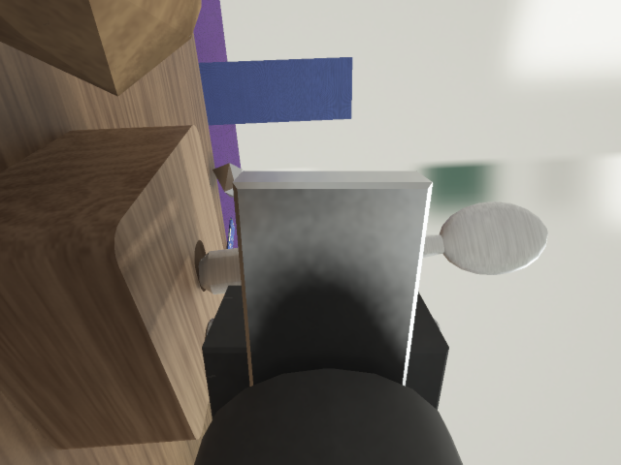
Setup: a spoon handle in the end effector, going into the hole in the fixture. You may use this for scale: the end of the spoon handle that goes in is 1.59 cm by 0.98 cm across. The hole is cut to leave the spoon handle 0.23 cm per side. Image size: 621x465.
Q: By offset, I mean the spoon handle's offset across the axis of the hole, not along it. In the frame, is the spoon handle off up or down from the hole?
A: down
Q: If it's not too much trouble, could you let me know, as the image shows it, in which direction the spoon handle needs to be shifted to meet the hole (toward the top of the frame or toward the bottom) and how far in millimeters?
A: Toward the top of the frame, 2.9 mm
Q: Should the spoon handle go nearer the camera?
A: No
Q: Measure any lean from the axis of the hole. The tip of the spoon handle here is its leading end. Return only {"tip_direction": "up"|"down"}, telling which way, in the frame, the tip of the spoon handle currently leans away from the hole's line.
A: {"tip_direction": "down"}
